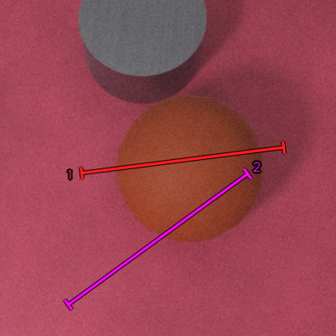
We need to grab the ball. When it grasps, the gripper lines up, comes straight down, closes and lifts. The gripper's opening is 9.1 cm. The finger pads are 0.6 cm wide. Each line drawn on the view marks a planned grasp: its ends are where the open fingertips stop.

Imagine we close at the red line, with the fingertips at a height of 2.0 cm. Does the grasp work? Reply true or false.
true
